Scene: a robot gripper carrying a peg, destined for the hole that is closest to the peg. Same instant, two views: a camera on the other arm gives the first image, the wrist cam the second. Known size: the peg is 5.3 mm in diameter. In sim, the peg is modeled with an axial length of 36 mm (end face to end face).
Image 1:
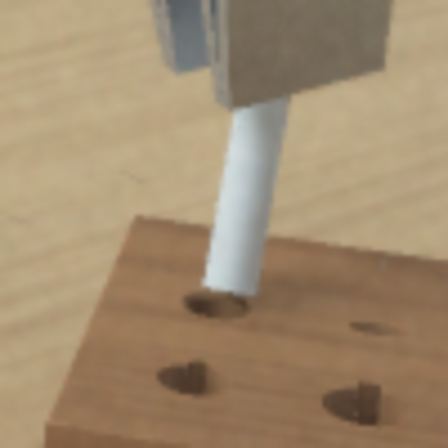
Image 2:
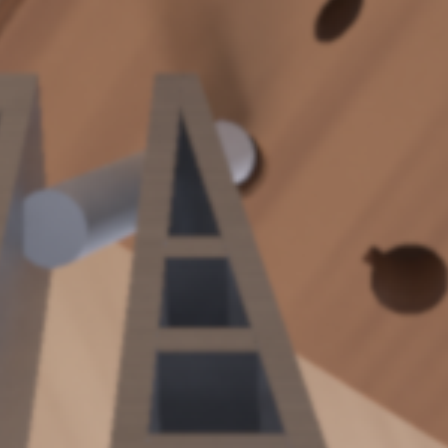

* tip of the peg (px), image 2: [222, 153]
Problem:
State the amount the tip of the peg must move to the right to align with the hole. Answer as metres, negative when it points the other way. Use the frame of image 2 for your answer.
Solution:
0.0004
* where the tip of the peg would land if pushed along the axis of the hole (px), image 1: [228, 302]
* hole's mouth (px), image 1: [216, 305]
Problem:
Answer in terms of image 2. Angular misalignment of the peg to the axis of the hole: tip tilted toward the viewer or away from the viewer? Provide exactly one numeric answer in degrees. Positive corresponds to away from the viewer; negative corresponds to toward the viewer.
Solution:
14
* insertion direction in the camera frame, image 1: [-0.09, 0.98, 0.18]
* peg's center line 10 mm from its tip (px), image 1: [247, 190]
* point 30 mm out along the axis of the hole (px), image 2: [213, 337]
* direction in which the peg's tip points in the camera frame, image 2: [0.29, -0.08, 0.95]
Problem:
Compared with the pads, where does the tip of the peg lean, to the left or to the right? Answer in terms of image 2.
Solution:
right
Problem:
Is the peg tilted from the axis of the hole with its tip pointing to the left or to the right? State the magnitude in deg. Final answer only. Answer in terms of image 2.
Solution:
right, 18 deg
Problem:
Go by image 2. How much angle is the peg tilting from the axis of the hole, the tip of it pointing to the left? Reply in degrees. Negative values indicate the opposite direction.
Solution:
-18
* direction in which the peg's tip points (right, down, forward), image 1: [-0.19, 0.96, -0.20]
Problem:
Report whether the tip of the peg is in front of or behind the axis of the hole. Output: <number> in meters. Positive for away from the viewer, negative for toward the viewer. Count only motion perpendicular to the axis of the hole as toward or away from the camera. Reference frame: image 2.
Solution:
-0.0014
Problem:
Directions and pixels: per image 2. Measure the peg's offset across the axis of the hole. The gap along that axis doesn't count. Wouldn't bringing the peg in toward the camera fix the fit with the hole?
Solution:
No
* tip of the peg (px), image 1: [229, 291]
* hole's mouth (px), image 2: [226, 163]
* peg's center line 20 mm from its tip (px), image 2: [136, 191]
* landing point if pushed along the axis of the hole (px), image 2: [223, 147]
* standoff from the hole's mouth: 0.0012 m
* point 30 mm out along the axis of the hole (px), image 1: [247, 12]
